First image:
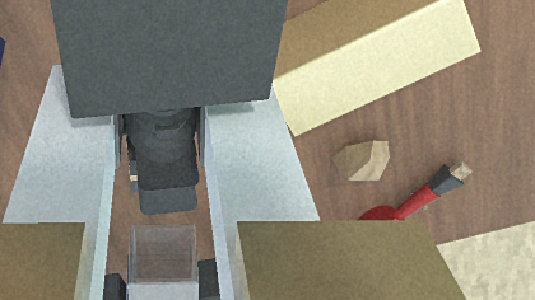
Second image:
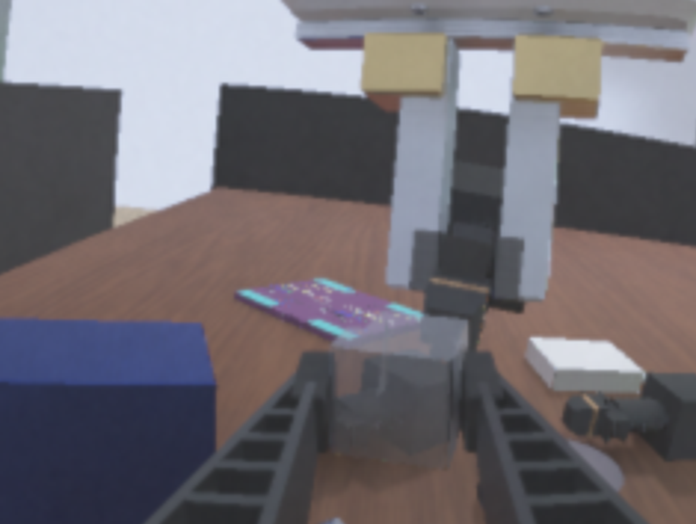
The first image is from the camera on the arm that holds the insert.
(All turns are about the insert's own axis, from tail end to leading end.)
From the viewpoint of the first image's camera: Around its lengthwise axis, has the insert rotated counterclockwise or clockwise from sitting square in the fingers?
Counterclockwise
